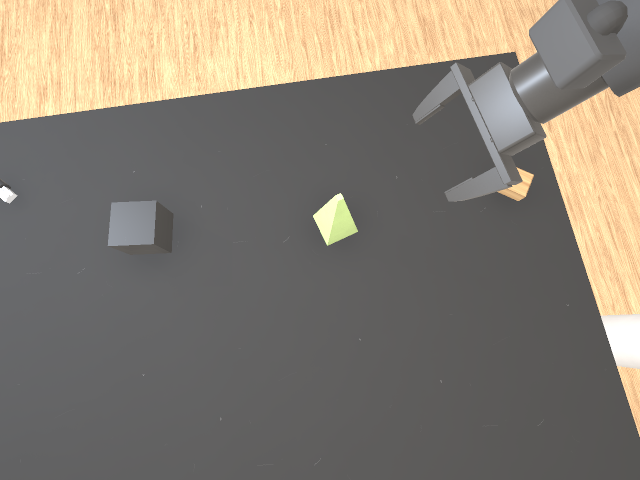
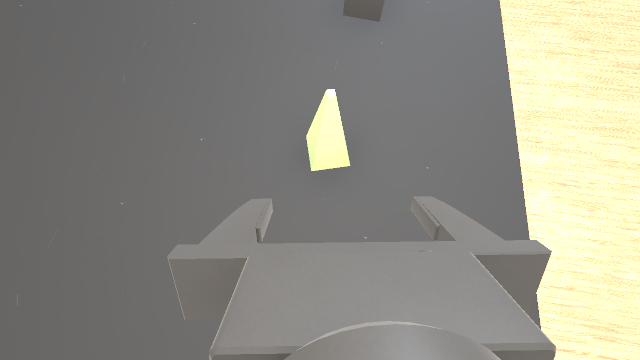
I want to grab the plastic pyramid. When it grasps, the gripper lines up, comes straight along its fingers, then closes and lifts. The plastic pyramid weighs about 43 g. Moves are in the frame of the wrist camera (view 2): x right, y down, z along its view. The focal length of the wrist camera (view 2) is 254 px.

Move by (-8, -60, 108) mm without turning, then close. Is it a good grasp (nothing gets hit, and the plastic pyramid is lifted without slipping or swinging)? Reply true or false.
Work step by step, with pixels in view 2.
Open fingertips: (286, 124) and (358, 123)
Their height above the table: 29 mm
Way in: clear.
The fingers overlap it by 37 mm from their tips.
Width at the pads: 27 mm
Once gripped, the pads press on it about 15° from head-on.
Weight: about 43 g
Center of mass: (328, 138)
The pads can hold that.
Answer: true
